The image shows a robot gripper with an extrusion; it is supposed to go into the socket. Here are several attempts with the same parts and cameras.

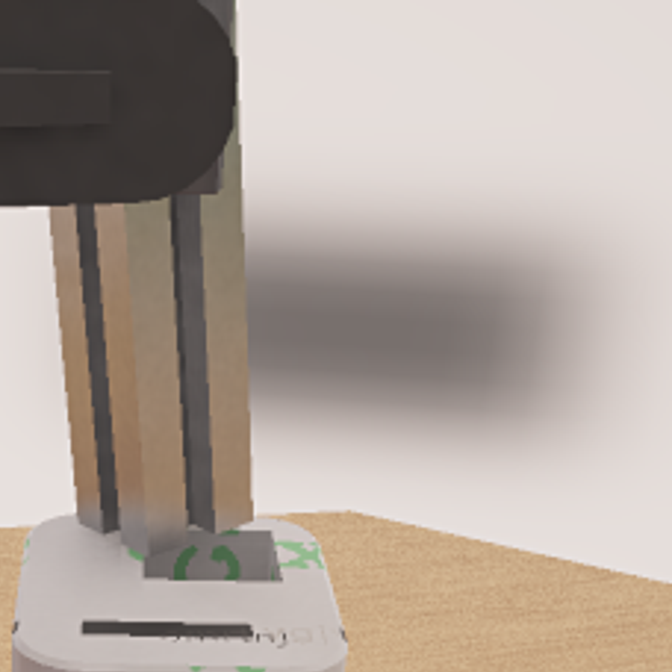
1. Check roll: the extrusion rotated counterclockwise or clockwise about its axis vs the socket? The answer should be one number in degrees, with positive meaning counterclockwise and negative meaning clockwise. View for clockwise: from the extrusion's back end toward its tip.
34
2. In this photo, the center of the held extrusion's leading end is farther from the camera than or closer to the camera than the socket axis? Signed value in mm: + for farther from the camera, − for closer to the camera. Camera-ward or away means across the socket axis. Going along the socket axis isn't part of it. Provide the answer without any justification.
4.1
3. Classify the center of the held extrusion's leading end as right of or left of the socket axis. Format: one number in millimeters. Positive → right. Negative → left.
-3.7
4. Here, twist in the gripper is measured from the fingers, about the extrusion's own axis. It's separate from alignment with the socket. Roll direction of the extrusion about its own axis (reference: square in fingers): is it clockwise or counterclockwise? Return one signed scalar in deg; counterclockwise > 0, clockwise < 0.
28
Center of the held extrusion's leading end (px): (164, 522)
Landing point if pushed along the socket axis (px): (163, 532)

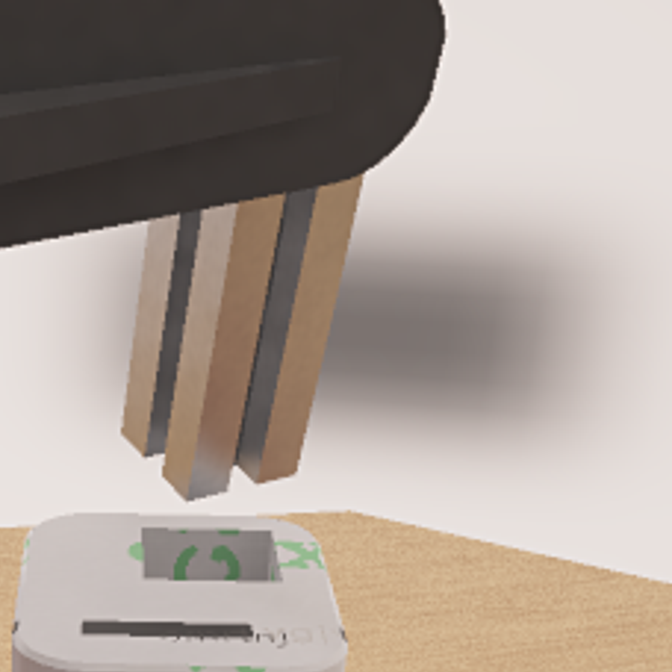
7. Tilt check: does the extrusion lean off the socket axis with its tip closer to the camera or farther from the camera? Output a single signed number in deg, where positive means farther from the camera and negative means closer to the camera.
13
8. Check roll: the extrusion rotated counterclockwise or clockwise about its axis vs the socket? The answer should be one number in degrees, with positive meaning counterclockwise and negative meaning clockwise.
31
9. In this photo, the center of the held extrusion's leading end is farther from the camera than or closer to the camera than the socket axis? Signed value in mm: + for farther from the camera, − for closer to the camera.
4.9
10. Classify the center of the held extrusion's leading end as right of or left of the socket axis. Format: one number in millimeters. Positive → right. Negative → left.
-0.6
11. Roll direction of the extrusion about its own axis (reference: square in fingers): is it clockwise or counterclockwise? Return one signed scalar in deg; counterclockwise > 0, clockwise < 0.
0
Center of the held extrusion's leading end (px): (207, 454)
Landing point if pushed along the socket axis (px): (202, 530)

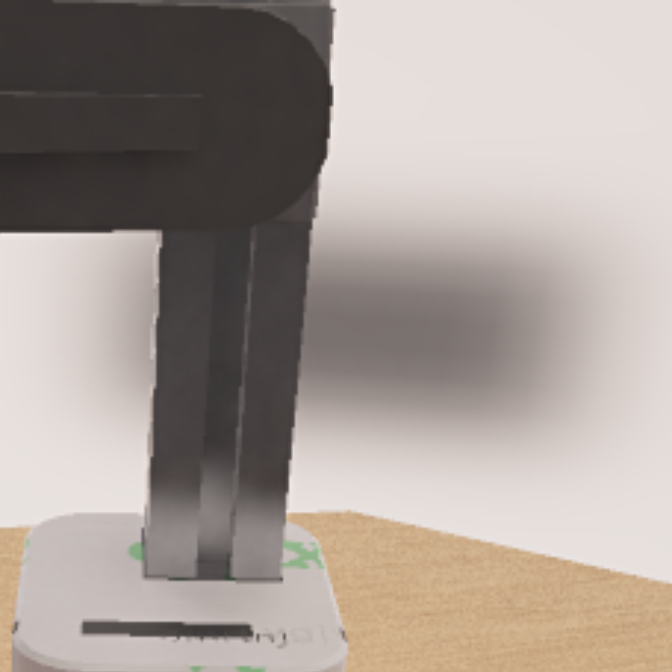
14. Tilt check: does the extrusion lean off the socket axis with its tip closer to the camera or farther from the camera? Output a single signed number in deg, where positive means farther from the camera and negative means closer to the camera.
0
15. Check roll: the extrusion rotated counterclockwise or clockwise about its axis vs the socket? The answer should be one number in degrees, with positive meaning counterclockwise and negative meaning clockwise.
0
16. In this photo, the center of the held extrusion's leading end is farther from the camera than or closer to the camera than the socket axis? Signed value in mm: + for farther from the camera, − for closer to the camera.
0.0
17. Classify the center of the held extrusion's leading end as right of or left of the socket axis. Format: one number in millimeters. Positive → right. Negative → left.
0.0
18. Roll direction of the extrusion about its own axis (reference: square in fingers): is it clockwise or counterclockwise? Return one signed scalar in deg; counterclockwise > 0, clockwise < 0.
0
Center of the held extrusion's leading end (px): (209, 552)
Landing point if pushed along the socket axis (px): (209, 554)

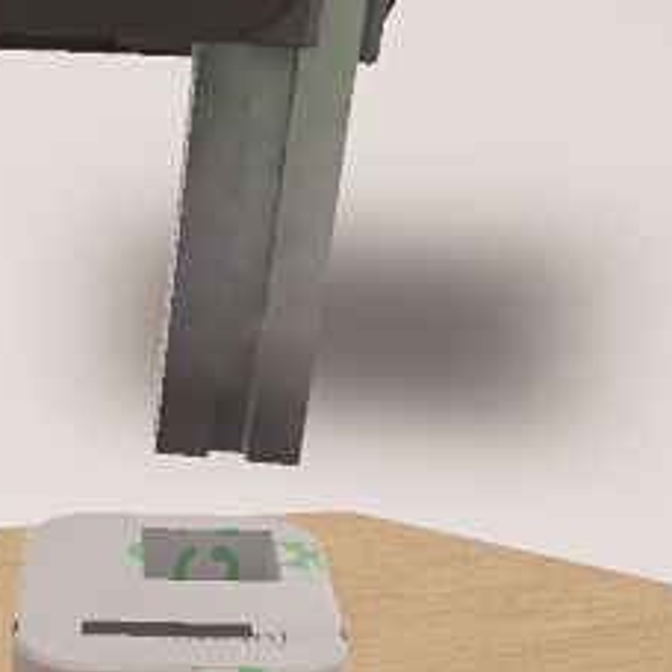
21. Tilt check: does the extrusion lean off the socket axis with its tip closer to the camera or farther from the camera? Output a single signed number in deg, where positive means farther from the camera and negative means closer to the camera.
-8
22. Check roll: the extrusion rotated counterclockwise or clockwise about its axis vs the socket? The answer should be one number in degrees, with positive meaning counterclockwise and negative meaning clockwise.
-1
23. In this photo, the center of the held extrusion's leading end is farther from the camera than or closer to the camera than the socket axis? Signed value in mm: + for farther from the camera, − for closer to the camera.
-4.0
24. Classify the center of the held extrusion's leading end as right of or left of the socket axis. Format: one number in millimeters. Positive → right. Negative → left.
0.4
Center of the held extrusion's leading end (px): (222, 446)
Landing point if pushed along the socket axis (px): (214, 574)

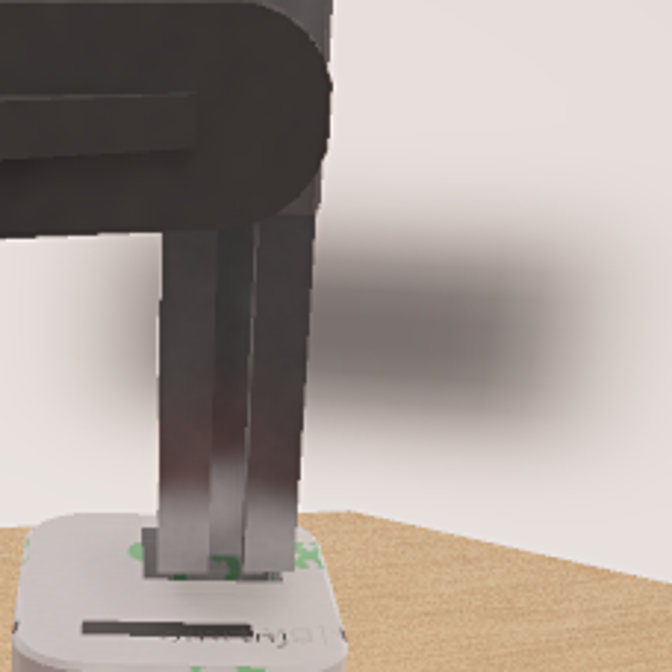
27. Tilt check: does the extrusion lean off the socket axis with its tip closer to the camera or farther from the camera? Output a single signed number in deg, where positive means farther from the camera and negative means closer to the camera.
3
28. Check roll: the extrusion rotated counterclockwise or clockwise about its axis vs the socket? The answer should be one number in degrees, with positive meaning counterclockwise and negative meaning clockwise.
-1
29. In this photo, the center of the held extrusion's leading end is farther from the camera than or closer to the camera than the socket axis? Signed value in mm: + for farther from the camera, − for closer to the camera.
-1.2
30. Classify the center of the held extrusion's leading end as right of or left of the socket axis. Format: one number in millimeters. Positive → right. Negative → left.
1.0
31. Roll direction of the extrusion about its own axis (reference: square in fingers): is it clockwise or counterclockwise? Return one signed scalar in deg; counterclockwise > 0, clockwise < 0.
0
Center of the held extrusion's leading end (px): (223, 543)
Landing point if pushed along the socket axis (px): (221, 560)

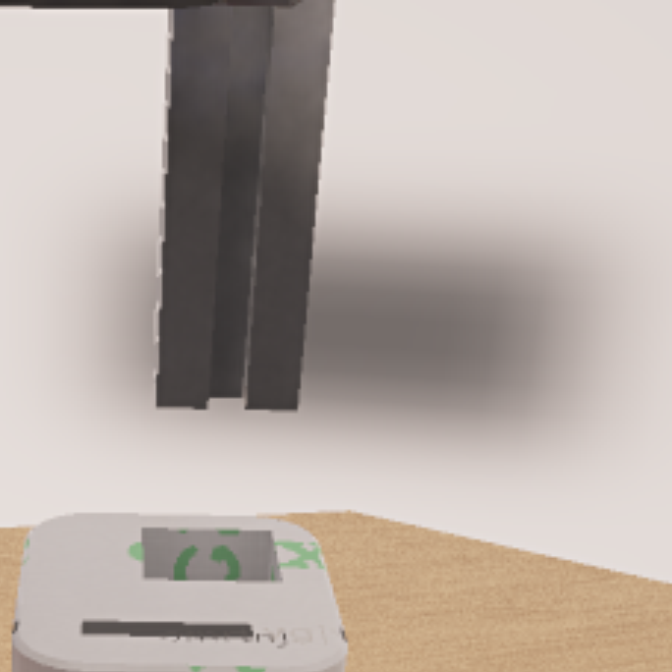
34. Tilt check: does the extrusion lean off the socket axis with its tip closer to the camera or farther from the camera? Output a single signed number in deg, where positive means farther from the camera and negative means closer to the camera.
0
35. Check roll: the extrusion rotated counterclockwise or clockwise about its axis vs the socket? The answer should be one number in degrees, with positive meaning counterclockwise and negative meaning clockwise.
0
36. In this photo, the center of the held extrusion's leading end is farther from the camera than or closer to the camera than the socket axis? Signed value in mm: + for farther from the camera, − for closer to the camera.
0.0
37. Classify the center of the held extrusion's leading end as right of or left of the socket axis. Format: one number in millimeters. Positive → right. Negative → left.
0.2
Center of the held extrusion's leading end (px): (222, 388)
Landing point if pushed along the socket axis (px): (211, 554)
